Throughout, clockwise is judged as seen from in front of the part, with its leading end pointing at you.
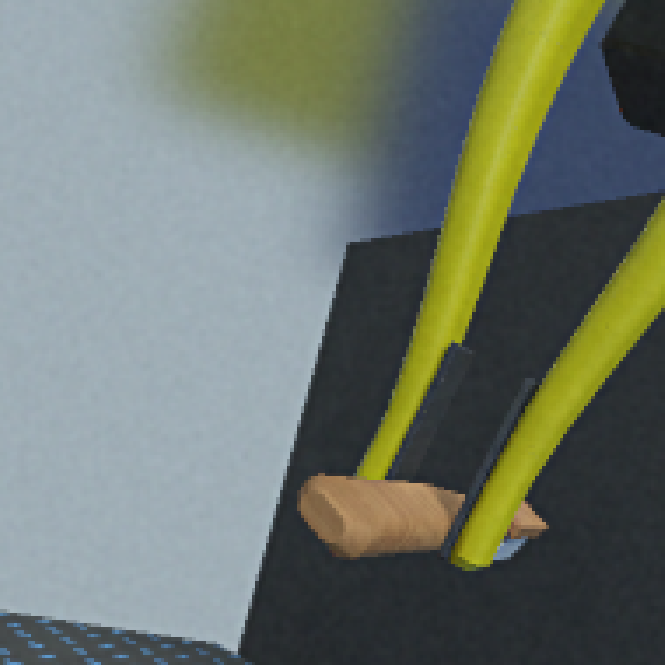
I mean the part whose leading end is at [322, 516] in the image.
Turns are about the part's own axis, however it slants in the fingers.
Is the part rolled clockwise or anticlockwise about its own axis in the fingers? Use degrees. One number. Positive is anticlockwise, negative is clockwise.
-18
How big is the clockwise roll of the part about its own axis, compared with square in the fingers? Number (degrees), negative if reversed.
18
